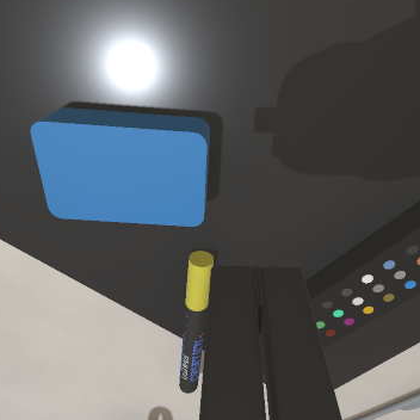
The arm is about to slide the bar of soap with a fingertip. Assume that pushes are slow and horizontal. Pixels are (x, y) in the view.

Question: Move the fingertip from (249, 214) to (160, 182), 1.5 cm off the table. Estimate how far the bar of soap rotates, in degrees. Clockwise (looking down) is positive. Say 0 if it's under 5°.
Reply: 0

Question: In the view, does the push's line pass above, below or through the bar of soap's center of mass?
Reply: Through it

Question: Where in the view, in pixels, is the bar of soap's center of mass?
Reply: (129, 168)

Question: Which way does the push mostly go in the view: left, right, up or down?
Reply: left
